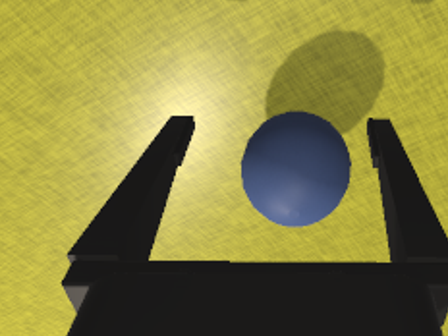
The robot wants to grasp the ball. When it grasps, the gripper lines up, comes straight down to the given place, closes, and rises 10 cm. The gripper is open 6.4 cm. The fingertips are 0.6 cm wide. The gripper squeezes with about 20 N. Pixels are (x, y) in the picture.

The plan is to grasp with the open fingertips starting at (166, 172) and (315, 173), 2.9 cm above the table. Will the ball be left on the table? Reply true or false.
true
